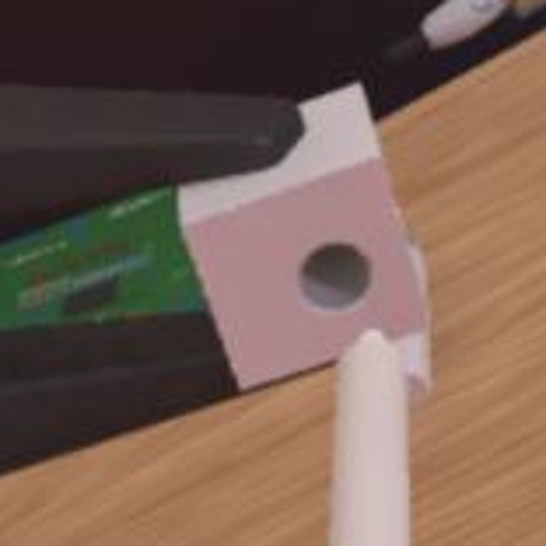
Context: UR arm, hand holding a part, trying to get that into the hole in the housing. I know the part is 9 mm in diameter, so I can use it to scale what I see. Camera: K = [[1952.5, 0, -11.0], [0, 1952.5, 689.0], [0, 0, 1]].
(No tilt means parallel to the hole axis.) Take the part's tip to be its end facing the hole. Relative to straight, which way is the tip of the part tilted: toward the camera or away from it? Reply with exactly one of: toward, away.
away
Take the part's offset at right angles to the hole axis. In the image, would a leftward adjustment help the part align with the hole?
Yes
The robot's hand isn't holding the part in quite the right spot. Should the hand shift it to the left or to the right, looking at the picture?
It should shift it to the left.
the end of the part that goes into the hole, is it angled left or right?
right
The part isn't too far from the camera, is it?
Yes, it is.
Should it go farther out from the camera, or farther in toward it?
Farther in toward the camera, 1 mm.
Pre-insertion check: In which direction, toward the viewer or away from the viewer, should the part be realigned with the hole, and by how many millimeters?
Toward the viewer, 1 mm
